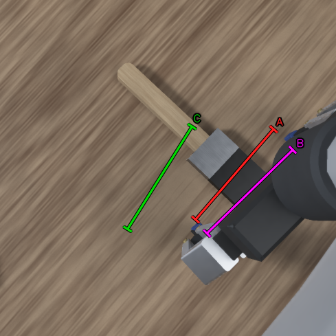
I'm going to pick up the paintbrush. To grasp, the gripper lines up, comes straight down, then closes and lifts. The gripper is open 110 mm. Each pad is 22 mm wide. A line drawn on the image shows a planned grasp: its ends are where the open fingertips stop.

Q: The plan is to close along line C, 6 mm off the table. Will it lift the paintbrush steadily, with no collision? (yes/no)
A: no
